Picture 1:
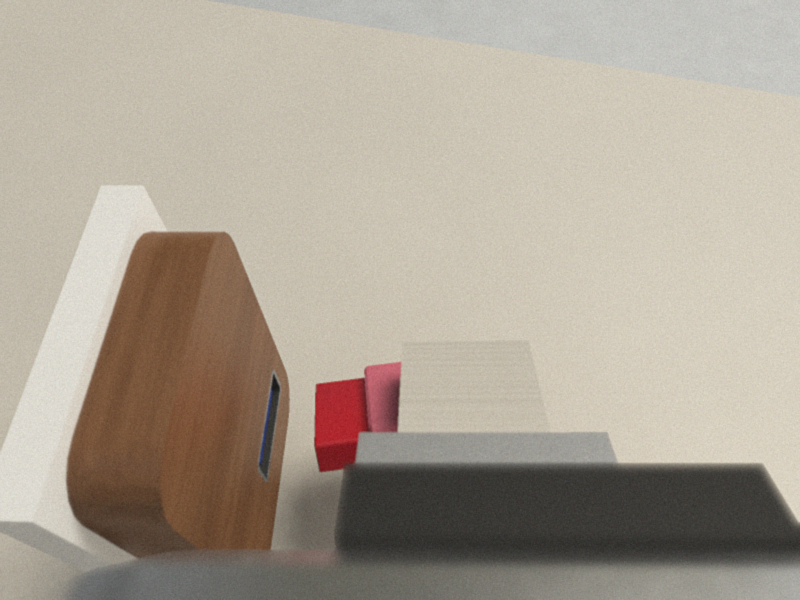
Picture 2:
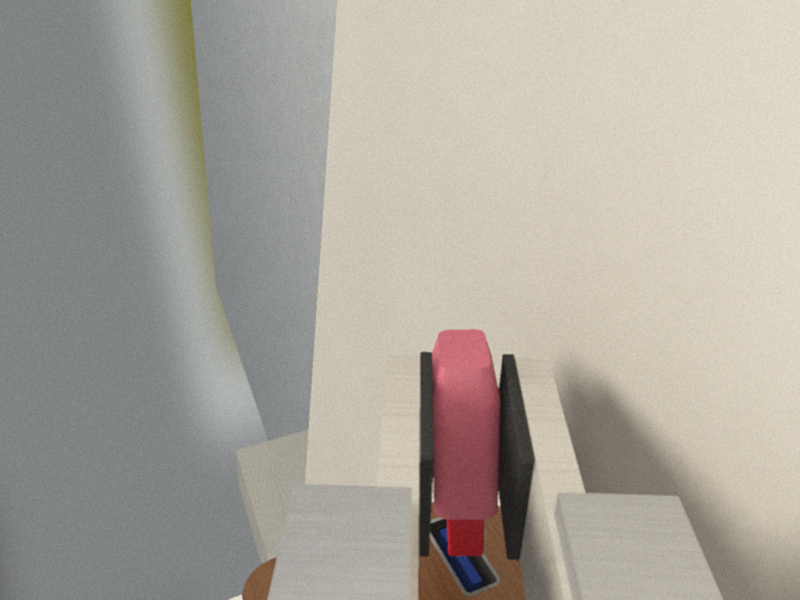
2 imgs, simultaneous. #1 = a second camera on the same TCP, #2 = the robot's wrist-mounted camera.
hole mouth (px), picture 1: (270, 424)
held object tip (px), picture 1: (317, 426)
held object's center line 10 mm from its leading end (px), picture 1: (368, 419)
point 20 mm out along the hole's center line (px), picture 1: (372, 426)
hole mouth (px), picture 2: (460, 552)
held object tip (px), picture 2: (463, 523)
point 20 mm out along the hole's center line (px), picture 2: (467, 487)
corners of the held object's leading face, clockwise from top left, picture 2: (445, 494), (477, 494), (483, 556), (448, 556)
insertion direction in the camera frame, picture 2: [-0.02, 0.85, 0.52]
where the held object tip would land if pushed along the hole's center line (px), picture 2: (460, 552)
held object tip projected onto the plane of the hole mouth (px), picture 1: (270, 425)
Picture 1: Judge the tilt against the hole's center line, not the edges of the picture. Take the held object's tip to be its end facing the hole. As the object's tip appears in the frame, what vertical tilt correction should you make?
Tip tilted up
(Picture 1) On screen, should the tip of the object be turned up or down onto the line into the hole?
up
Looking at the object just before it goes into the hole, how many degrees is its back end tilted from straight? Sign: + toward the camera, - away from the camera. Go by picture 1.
-3.9°
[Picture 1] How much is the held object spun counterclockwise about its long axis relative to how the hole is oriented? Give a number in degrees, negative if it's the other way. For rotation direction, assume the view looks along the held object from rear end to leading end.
-26.6
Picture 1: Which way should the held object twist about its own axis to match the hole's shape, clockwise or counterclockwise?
counterclockwise
